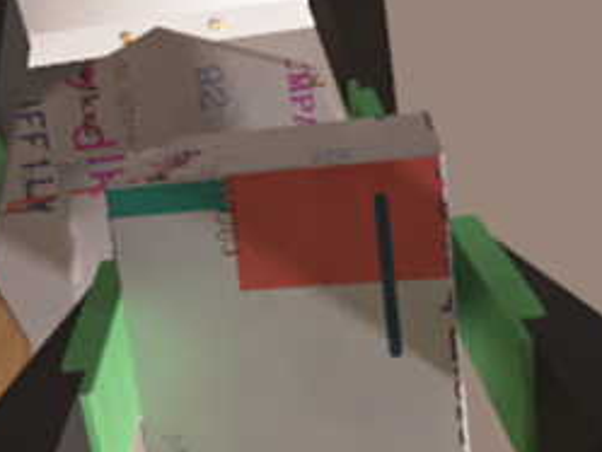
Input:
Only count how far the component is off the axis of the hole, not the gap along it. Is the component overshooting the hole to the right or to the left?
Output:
right

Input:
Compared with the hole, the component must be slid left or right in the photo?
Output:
Left

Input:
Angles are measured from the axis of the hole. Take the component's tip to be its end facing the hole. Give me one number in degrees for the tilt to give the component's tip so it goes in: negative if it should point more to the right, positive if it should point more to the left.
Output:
+12.3°

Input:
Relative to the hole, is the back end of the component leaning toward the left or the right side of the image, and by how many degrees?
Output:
Toward the left side, 12.3 degrees

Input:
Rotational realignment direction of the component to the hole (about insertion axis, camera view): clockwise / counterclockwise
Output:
counterclockwise

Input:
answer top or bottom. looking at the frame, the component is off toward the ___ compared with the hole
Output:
top

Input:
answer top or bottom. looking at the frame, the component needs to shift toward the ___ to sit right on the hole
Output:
bottom

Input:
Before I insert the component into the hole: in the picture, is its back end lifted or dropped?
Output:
Dropped
